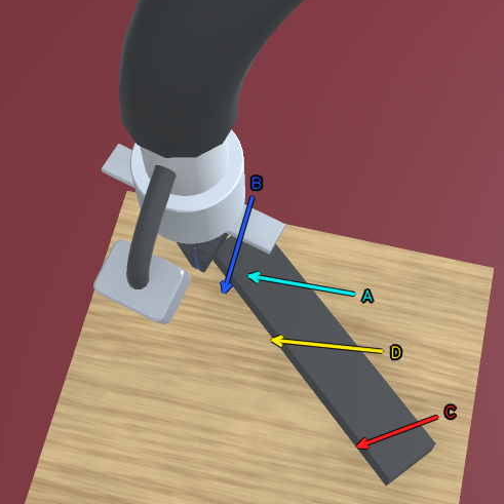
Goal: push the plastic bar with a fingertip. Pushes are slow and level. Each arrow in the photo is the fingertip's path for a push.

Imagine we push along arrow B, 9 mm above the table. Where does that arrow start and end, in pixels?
From (252, 197) to (224, 291)

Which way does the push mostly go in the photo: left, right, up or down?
down

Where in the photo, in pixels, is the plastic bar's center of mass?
(318, 347)

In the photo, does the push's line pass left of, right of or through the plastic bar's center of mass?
Left of it

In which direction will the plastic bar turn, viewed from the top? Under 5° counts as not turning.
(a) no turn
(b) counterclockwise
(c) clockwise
b
